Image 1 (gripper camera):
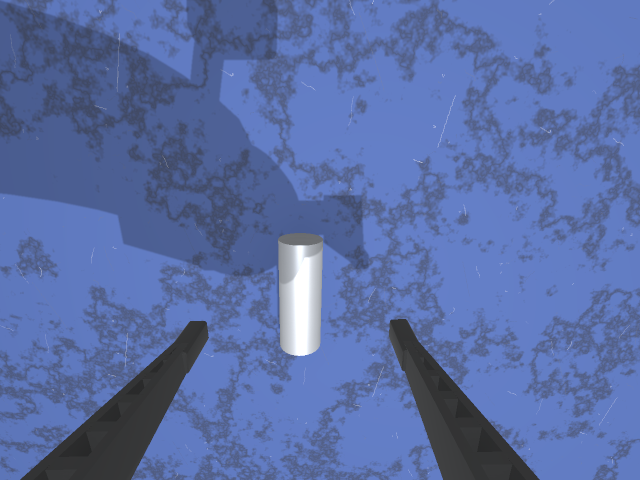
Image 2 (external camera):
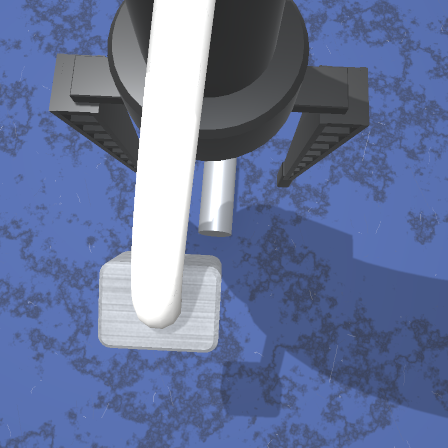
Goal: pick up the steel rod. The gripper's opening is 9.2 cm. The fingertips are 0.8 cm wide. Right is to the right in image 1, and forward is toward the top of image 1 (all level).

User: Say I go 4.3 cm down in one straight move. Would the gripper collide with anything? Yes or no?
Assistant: No
